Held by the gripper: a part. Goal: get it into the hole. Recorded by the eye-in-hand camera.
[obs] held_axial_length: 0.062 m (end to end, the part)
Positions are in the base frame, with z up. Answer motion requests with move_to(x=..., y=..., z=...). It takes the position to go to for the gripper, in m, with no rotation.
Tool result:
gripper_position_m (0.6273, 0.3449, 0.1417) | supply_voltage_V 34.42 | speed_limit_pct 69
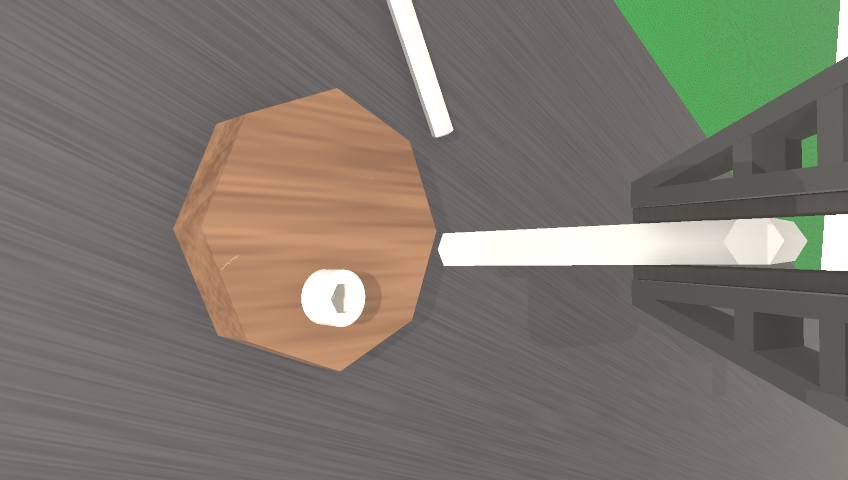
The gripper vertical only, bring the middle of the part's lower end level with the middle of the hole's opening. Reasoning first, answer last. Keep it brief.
Now at (0.6273, 0.3449, 0.1417)
Move by (0.0000, 0.0000, -0.0341)
x: 0.6273 + 0.0000 = 0.6273
y: 0.3449 + 0.0000 = 0.3449
z: 0.1417 - 0.0341 = 0.1076
Answer: move_to(x=0.6273, y=0.3449, z=0.1076)
